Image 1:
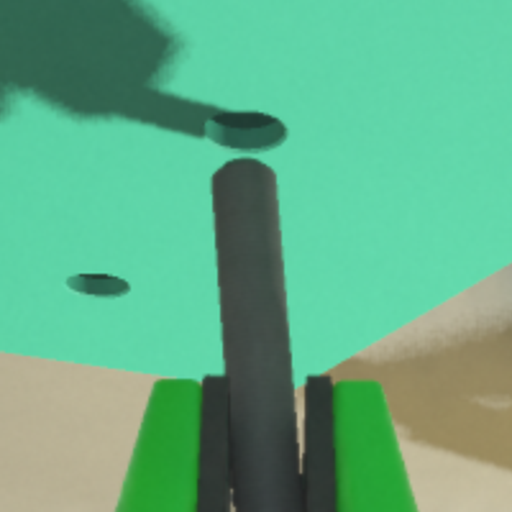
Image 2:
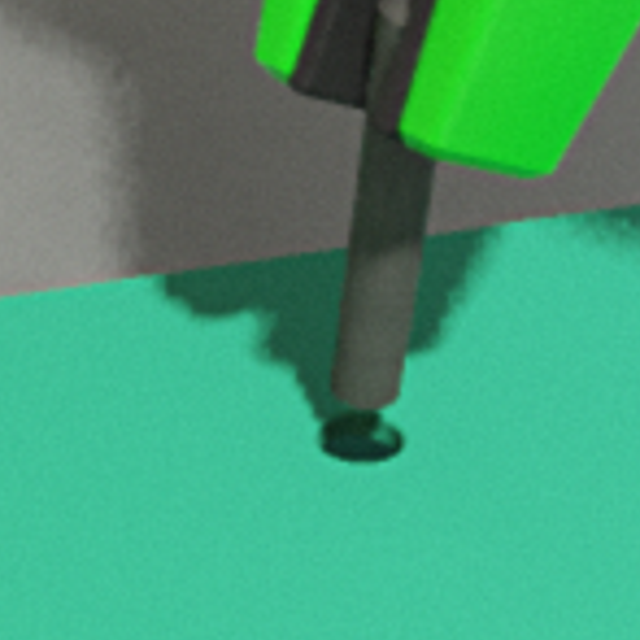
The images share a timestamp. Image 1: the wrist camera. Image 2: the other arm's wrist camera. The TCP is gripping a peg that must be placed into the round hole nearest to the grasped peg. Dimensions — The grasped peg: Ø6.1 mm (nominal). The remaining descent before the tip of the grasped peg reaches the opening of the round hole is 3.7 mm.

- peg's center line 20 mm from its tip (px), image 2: (393, 191)
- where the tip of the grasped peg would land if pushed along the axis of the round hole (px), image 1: (243, 131)
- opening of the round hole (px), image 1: (244, 133)
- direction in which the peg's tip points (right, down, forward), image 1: [-0.07, -0.96, 0.26]
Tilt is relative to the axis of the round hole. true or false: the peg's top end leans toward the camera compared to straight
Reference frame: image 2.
true
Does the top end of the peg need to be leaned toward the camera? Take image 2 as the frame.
No
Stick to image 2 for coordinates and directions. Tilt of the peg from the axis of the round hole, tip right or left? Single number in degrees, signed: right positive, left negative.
-4
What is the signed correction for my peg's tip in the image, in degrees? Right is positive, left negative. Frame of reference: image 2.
4°
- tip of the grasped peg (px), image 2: (363, 398)
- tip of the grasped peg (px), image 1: (242, 167)
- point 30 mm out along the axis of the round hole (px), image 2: (381, 110)
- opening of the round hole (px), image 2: (359, 436)
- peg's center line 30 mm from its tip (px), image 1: (266, 479)
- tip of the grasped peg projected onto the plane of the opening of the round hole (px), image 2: (361, 435)
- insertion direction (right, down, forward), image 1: [0.01, -0.97, 0.26]
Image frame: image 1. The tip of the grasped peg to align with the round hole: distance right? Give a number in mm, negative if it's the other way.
0.1
